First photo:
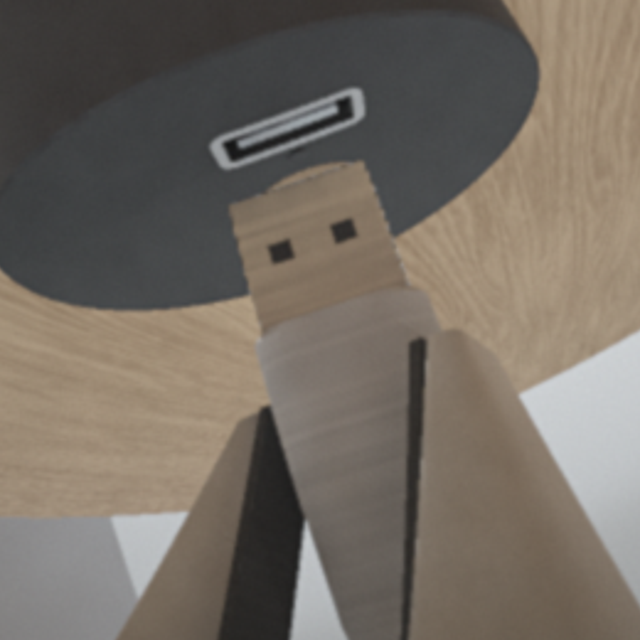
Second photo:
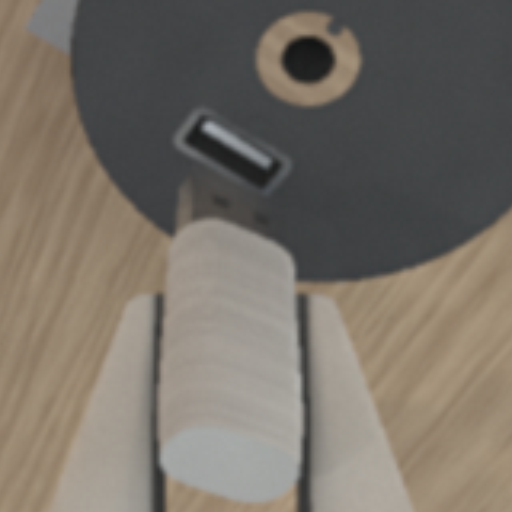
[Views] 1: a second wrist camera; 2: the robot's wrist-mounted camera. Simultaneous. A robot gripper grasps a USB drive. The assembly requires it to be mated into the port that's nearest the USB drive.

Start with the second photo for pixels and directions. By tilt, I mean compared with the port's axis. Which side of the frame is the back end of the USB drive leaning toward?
Right
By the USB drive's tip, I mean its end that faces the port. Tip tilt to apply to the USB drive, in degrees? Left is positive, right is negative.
-2.9°
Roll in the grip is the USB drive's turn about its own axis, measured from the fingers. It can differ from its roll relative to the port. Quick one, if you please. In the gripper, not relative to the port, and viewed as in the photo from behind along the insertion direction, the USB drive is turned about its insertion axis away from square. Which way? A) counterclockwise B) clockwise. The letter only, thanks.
B
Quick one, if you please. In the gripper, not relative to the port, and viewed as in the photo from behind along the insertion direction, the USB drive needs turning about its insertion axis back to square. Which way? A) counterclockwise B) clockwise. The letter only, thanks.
A
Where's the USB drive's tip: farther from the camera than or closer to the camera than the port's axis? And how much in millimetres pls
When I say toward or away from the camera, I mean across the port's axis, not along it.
farther, 2.0 mm
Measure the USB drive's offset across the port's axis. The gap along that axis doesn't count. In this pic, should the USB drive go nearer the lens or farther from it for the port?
Nearer
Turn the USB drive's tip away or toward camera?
away
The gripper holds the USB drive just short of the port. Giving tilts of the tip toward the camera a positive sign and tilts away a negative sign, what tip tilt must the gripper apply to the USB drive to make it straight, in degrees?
-3.5°
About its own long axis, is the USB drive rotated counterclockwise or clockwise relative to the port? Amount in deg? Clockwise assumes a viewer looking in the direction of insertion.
counterclockwise, 5.6°
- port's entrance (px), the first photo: (289, 129)
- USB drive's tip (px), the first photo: (299, 190)
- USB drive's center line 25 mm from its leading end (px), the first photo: (392, 469)
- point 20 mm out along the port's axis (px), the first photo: (373, 328)
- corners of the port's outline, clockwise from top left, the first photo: (219, 141), (351, 93), (355, 117), (230, 163)
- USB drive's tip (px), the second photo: (231, 195)
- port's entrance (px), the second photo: (233, 152)
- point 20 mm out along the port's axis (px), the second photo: (224, 244)
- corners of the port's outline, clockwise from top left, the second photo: (202, 112), (285, 164), (262, 191), (180, 141)
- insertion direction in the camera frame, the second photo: [0.05, -0.62, 0.78]
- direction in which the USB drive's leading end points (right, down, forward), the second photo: [0.00, -0.67, 0.74]
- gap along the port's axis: 6.7 mm
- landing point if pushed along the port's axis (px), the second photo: (234, 166)
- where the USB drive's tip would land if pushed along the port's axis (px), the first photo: (274, 127)
